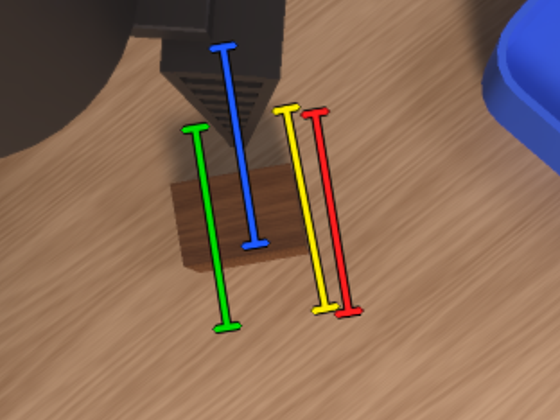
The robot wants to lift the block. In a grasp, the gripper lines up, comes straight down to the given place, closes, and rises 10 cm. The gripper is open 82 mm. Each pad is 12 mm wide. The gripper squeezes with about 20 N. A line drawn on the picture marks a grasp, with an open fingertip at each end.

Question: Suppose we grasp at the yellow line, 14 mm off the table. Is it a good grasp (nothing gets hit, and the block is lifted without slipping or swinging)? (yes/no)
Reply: yes
